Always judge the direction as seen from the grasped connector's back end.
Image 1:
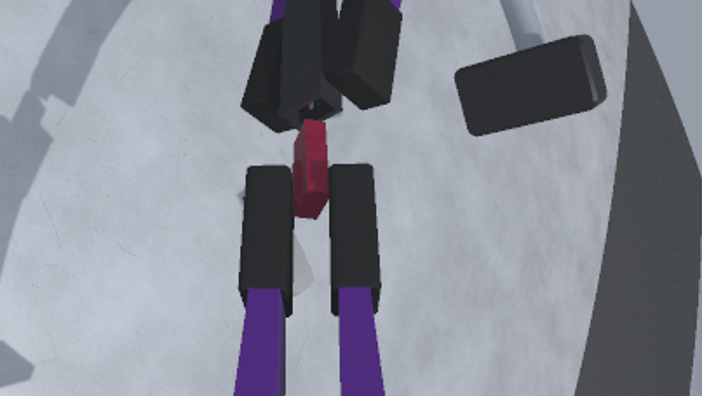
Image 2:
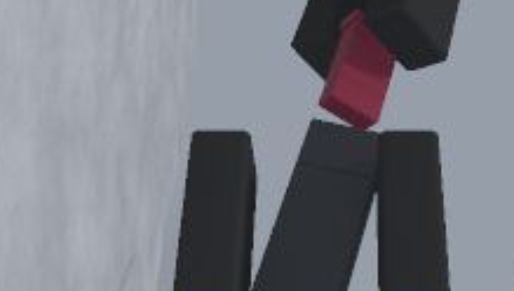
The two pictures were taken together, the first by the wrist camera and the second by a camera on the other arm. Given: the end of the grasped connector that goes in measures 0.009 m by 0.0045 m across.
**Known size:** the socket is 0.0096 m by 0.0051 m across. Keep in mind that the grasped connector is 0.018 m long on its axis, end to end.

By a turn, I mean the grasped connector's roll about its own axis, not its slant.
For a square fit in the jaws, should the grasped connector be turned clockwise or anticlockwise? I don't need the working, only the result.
Anticlockwise
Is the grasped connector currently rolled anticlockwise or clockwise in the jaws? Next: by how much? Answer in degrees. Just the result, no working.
Clockwise, 18°
